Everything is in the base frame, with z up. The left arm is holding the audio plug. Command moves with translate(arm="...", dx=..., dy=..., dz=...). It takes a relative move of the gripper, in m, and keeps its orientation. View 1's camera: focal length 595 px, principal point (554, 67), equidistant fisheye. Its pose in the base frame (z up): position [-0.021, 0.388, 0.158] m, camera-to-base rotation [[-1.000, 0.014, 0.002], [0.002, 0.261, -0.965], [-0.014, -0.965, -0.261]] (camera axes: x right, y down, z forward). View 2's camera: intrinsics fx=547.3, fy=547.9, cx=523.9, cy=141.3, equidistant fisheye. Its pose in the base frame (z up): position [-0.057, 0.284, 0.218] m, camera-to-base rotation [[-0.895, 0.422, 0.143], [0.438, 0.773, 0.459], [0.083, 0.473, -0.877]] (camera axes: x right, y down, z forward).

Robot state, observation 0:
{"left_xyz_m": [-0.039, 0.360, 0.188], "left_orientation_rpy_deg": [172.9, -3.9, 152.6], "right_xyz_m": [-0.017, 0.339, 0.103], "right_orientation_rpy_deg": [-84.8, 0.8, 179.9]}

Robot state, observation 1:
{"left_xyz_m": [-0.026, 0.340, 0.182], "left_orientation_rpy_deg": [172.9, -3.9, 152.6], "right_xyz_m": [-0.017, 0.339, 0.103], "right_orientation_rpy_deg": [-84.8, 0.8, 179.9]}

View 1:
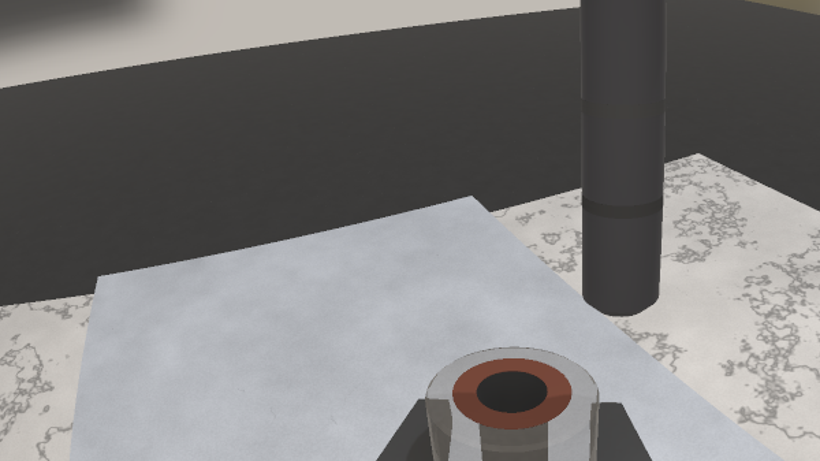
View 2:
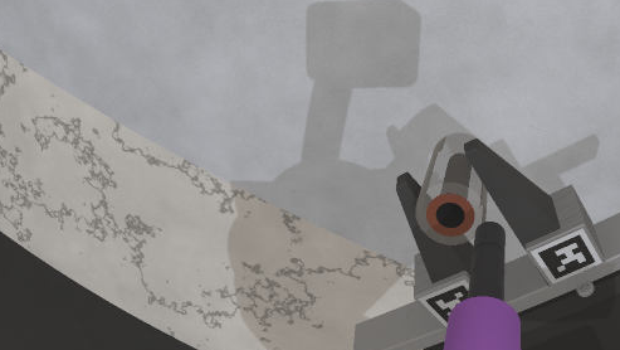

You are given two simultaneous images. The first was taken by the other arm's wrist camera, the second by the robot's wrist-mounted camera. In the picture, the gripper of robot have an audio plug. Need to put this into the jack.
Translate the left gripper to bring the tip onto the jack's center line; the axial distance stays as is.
translate(arm="left", dx=0.009, dy=-0.002, dz=0.000)
